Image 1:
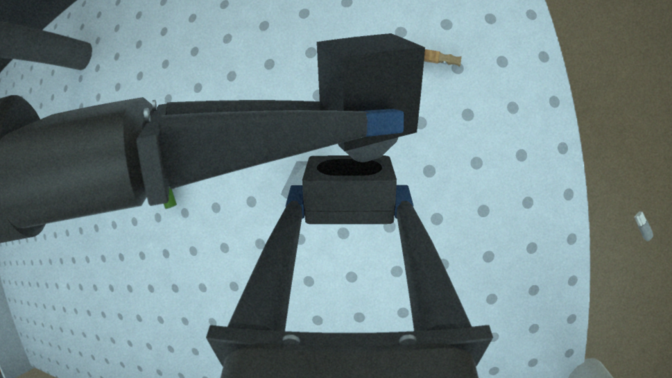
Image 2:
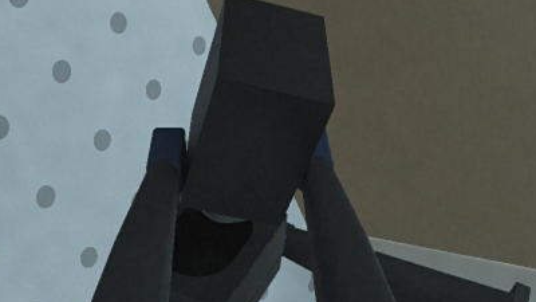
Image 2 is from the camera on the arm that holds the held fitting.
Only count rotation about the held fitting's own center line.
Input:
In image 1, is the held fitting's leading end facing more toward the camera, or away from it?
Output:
Away

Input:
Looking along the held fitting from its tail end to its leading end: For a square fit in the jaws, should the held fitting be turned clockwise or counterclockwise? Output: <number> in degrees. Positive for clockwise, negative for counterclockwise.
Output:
-3
